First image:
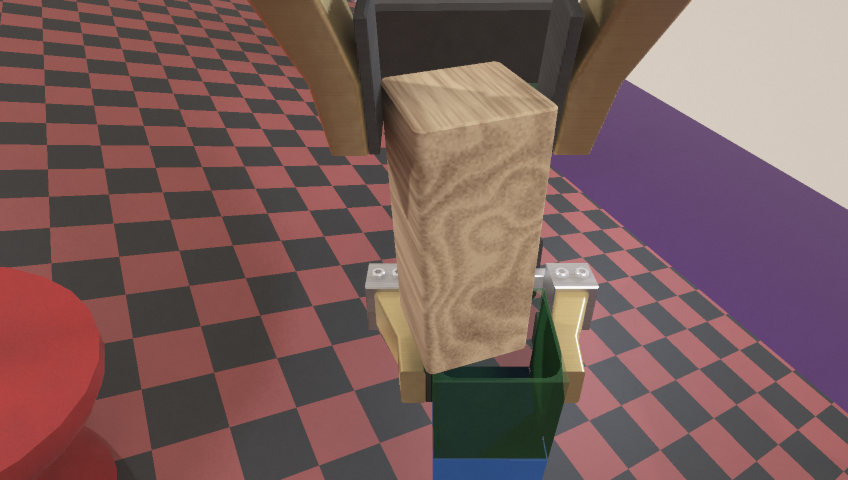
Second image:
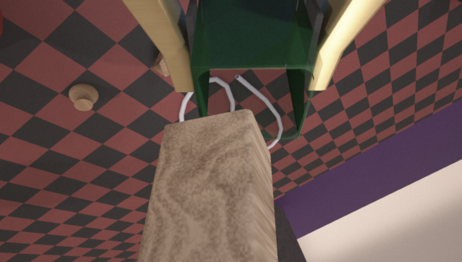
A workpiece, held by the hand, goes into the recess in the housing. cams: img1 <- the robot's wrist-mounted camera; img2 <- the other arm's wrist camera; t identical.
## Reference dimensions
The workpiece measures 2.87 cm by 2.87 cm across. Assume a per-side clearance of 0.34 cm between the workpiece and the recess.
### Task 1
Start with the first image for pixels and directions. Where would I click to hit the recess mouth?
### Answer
[494, 329]
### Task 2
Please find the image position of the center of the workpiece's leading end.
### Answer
[459, 324]
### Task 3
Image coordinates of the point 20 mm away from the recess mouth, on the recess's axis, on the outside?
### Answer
[499, 282]
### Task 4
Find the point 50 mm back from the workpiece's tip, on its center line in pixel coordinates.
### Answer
[461, 174]
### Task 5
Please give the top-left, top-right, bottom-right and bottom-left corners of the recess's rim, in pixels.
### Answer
[436, 289], [541, 289], [564, 377], [437, 377]
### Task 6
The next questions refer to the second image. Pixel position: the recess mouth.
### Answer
[253, 109]
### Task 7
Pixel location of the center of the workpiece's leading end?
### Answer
[221, 141]
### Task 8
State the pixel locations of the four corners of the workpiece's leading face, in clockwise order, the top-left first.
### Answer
[164, 124], [249, 108], [269, 155], [200, 165]
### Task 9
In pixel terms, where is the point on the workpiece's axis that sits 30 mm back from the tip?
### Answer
[216, 231]
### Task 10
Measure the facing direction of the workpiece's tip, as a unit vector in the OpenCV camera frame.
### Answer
[0.02, -0.81, 0.58]
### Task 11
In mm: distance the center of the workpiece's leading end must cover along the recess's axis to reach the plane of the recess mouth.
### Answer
9.0 mm
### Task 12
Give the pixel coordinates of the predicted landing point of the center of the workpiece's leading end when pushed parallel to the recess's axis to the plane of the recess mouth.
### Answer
[221, 120]
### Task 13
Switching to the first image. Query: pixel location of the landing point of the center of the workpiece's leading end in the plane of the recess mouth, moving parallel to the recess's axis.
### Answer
[458, 344]
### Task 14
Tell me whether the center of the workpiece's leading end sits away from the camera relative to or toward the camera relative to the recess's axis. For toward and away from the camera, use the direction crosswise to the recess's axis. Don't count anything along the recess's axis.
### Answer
Toward
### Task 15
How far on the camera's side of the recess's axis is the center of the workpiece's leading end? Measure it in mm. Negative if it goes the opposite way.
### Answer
7.4
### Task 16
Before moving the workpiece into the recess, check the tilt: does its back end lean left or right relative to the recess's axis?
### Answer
Left
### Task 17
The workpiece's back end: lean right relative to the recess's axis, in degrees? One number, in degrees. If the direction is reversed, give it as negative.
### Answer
-2
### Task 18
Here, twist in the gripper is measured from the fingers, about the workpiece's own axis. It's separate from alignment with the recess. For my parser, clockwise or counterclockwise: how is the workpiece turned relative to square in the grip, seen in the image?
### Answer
counterclockwise
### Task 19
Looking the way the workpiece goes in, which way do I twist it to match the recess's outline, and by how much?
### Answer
Clockwise, 18°
